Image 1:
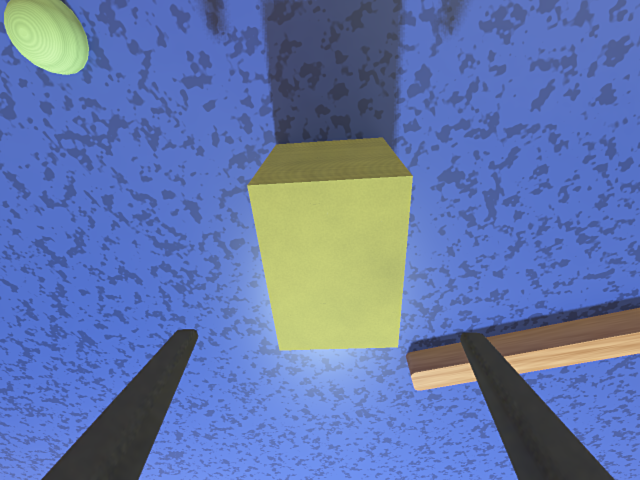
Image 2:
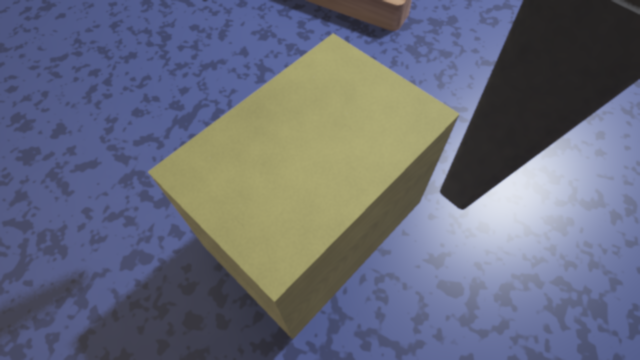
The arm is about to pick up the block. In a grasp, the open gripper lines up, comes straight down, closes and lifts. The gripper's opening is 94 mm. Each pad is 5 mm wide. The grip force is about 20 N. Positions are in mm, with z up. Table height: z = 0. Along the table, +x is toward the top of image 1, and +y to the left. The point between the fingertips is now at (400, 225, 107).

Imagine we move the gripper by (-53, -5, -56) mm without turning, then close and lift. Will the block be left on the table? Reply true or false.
true

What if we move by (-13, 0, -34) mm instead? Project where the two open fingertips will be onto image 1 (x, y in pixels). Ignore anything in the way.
(229, 299) and (427, 300)

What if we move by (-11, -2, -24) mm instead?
(227, 310) and (439, 312)
